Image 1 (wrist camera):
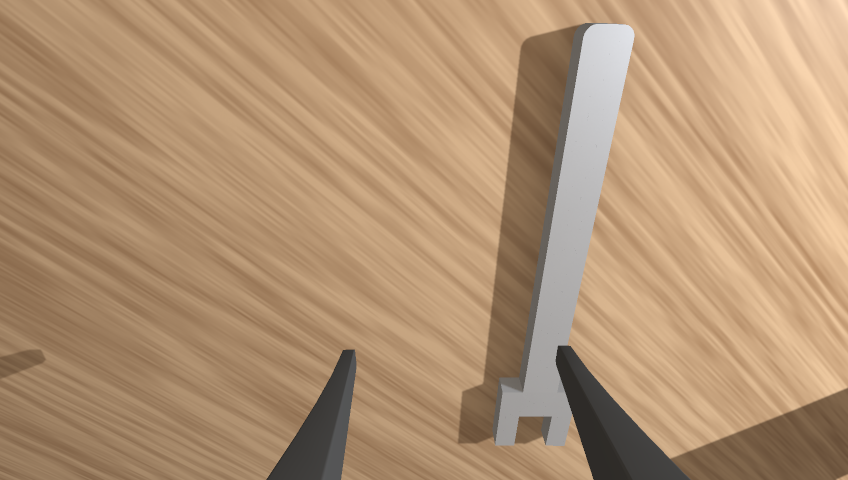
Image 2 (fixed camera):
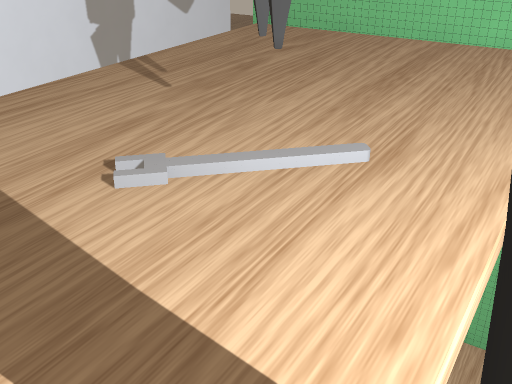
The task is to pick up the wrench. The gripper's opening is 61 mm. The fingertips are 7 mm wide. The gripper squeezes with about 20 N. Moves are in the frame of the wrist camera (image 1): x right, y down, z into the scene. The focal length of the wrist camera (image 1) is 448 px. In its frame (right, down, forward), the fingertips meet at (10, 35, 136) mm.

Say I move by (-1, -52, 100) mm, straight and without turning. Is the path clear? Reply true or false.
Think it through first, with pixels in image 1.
Path of the gripper's tip: (456, 355) to (439, 207)
Height above the table: 107 mm to -6 mm
After 109 mm, a finger hits the table at (498, 215).
Answer: false
